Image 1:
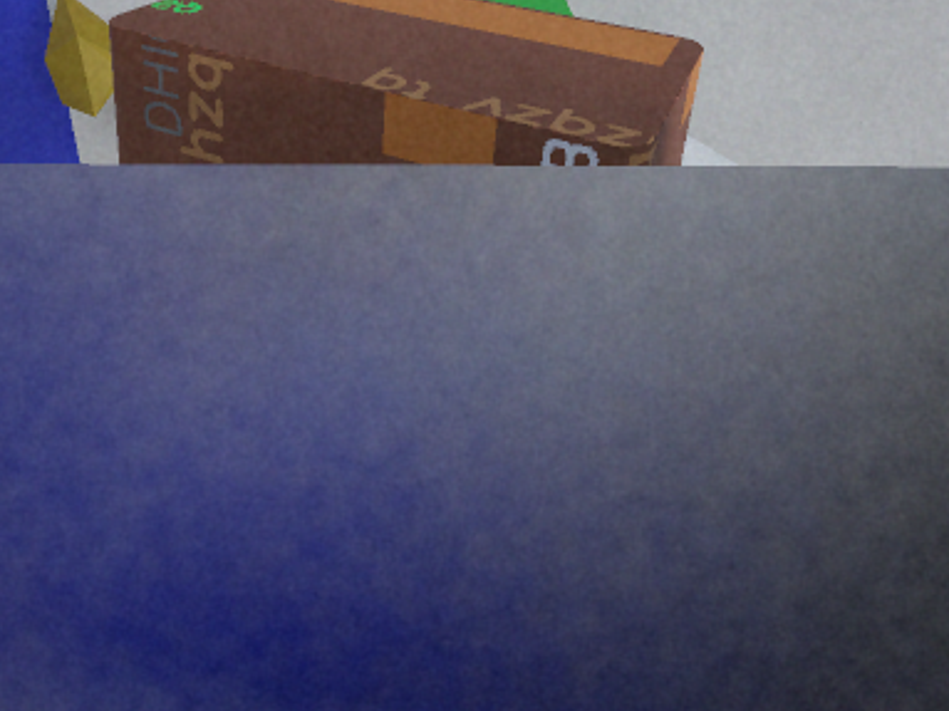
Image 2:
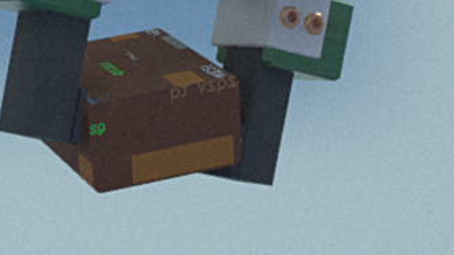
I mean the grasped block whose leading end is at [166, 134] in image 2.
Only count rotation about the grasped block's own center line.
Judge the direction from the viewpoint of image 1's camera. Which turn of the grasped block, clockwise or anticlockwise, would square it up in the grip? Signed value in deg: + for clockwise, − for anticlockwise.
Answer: -24
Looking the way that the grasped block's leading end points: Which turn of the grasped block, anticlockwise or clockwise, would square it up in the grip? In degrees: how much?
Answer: 24 deg anticlockwise
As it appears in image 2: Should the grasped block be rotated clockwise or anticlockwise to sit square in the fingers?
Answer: clockwise
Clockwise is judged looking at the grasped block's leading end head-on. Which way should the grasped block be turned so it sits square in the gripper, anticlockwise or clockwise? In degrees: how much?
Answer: 24 deg clockwise
